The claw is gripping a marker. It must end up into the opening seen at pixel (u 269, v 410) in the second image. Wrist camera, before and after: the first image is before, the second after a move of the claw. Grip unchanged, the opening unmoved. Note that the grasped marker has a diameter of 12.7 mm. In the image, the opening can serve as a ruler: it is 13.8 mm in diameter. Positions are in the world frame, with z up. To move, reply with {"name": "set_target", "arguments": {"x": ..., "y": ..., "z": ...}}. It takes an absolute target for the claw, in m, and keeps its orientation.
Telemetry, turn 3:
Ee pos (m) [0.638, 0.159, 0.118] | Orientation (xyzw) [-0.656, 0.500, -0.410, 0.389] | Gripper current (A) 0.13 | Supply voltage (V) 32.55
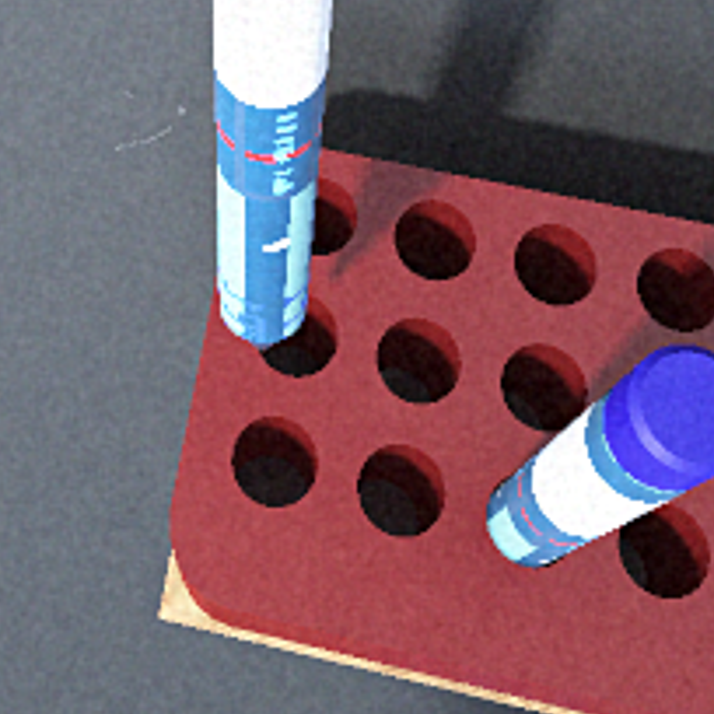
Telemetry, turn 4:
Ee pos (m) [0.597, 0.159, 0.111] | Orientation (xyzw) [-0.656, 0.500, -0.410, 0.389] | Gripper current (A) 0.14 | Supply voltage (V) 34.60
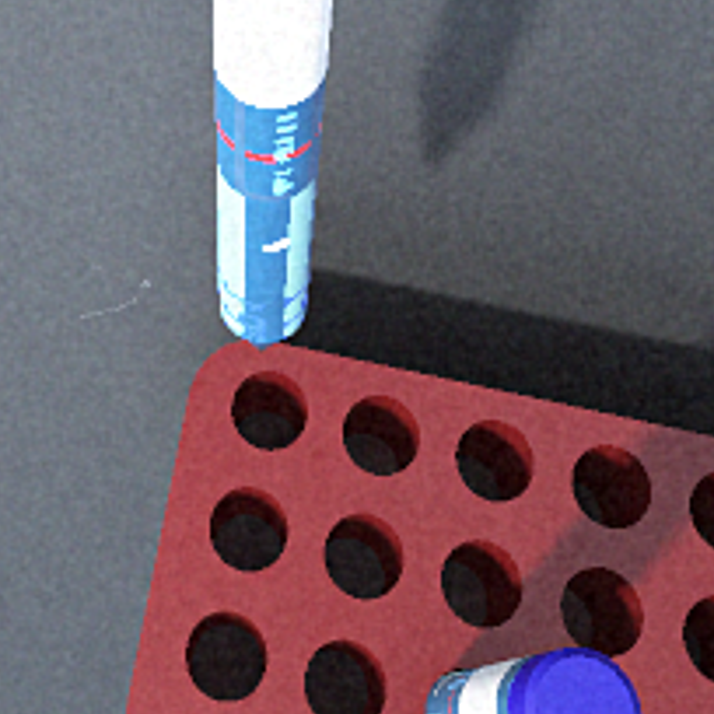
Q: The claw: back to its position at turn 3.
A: {"name": "set_target", "arguments": {"x": 0.638, "y": 0.159, "z": 0.118}}

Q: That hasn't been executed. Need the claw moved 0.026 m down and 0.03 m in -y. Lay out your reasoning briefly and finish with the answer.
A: Now at [0.597, 0.159, 0.111]
Move by [0.000, -0.030, -0.026]
x: 0.597 + 0.000 = 0.597
y: 0.159 - 0.030 = 0.129
z: 0.111 - 0.026 = 0.085
=> {"name": "set_target", "arguments": {"x": 0.597, "y": 0.129, "z": 0.085}}

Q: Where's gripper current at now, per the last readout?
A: 0.14 A
